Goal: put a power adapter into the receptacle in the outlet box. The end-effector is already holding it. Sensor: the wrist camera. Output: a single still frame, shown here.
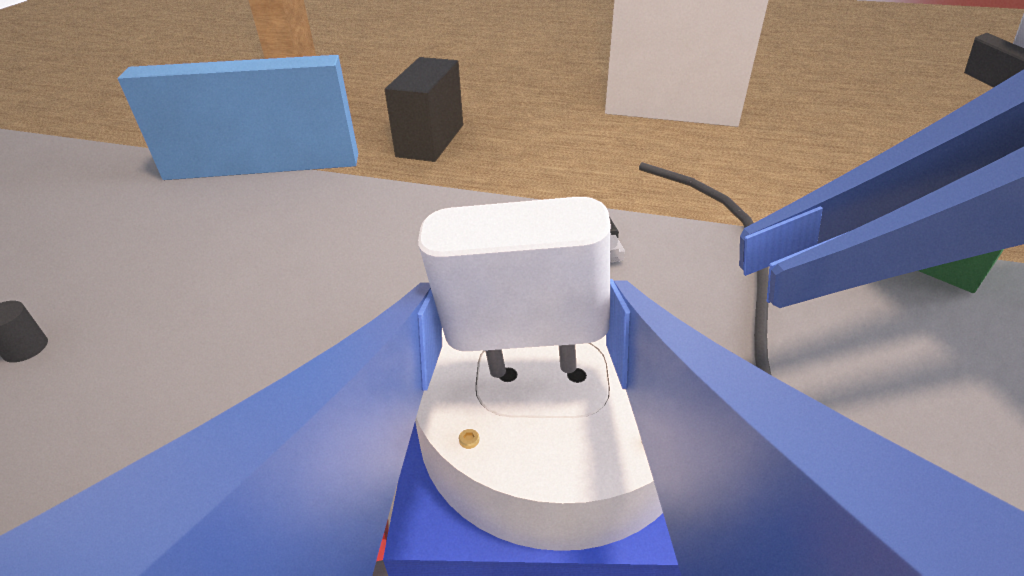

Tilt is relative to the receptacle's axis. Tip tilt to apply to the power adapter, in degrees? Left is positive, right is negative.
+5°
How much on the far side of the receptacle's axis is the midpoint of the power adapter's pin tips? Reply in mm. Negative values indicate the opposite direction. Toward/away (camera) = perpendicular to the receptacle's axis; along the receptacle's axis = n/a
-1.9
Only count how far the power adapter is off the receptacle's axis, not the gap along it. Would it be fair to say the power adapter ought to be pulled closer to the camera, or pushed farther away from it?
pushed
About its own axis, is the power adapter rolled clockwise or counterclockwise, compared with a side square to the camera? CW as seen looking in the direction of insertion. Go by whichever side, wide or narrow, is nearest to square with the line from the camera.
Clockwise
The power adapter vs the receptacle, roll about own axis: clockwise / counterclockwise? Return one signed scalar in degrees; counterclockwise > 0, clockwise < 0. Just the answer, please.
1
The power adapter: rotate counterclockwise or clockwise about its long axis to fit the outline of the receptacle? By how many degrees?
Clockwise, 1°
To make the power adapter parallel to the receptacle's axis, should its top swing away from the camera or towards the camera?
Away
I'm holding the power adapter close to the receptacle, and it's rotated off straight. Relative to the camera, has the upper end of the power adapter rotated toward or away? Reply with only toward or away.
toward
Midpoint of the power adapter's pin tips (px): (533, 370)
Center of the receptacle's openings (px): (542, 374)
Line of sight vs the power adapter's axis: 38°
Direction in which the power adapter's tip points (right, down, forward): [0.11, 0.71, 0.70]
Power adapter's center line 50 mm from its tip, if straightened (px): (533, 213)
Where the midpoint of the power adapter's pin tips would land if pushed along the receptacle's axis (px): (533, 380)
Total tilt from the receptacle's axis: 7°
